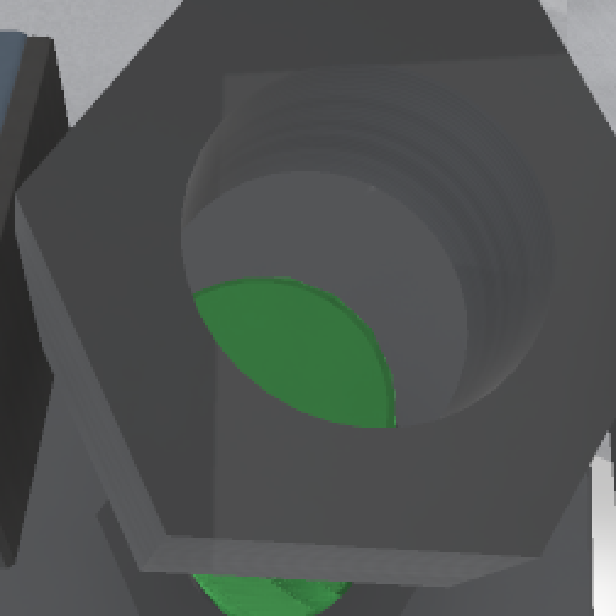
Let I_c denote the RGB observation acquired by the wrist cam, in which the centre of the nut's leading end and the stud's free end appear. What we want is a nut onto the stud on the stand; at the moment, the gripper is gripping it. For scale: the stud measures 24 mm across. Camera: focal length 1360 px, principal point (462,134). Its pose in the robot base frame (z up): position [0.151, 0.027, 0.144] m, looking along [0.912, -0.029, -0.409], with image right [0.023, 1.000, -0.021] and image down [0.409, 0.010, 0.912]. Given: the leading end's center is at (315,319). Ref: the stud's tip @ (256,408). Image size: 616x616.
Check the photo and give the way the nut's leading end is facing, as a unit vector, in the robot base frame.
[0.95, -0.31, -0.01]
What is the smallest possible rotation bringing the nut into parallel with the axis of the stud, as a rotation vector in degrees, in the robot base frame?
[0, 0, 11]
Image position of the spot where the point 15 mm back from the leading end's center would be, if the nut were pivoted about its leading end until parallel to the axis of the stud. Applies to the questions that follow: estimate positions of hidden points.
(315,256)
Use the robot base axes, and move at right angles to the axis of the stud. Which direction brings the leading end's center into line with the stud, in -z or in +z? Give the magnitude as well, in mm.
+z, 4.7 mm
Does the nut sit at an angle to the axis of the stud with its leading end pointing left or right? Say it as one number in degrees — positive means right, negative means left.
-11
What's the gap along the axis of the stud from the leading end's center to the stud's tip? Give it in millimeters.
Can't tell exactly when looking along the axis: probably 4 to 17 mm. A side view would help.
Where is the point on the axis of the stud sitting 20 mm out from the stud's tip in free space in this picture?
(244,343)
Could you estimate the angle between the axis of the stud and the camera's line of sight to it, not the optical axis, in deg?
13 deg
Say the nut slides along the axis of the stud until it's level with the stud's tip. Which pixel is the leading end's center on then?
(315,354)
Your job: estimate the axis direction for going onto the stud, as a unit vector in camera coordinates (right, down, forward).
[-0.10, 0.40, 0.91]
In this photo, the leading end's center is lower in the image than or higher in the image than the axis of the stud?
higher
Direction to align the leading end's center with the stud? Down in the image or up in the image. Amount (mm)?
down, 4.6 mm
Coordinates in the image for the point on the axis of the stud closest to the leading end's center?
(250,376)
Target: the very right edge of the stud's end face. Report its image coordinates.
(387,410)
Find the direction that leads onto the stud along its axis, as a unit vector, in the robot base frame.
[0.99, -0.12, 0.00]
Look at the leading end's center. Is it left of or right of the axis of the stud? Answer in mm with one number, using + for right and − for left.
4.7
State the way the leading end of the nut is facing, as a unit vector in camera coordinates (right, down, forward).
[-0.28, 0.38, 0.88]
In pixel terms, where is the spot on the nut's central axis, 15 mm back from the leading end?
(357,261)
